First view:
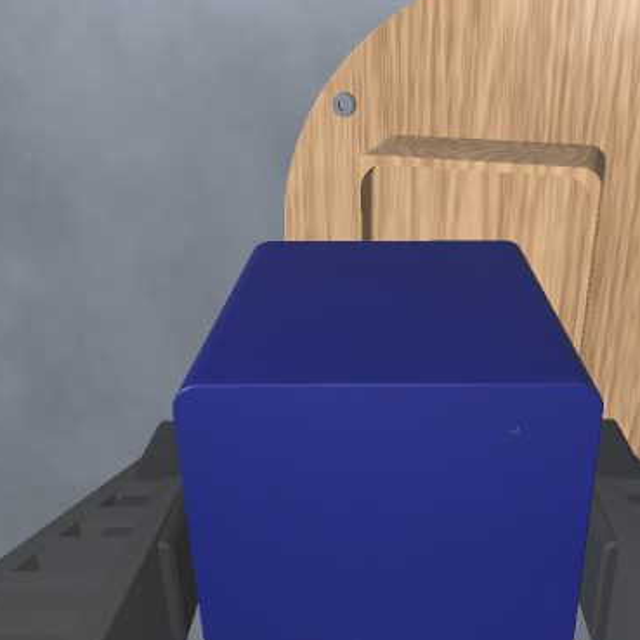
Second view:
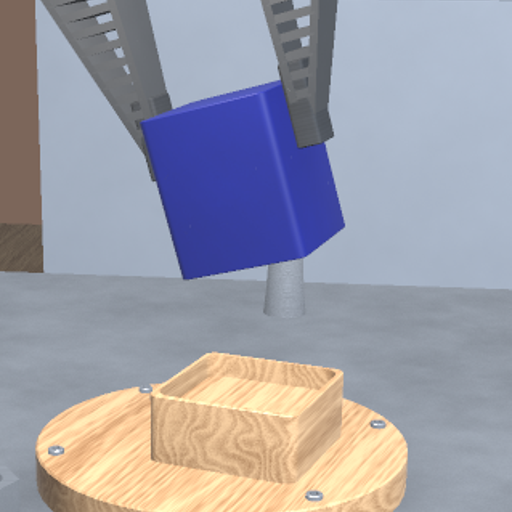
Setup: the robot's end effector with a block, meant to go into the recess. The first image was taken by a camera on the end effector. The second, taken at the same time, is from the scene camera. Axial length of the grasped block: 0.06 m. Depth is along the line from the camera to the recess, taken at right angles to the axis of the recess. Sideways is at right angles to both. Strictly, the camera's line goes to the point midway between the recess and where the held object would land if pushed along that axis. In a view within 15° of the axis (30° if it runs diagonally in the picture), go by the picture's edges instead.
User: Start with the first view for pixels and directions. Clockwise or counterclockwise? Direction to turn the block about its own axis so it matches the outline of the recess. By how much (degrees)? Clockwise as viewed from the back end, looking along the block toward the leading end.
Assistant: 0°
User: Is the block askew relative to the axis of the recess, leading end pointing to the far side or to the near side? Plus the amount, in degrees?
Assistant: 9° to the far side
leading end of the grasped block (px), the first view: (387, 364)
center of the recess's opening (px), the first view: (467, 280)
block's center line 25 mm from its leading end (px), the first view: (387, 426)
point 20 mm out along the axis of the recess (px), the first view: (451, 310)
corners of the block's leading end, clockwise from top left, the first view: (250, 241), (524, 239), (507, 472), (268, 473)
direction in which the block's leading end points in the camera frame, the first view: [0.00, -0.42, 0.91]
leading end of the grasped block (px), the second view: (265, 252)
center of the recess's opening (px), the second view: (249, 382)
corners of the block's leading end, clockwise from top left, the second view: (180, 281), (230, 248), (347, 225), (305, 258)
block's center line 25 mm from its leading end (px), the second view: (249, 189)
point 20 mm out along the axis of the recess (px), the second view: (250, 333)
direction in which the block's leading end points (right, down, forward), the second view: [0.26, 0.94, 0.23]
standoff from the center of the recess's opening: 53.2 mm
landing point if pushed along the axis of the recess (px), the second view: (262, 385)
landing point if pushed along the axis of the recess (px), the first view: (443, 274)
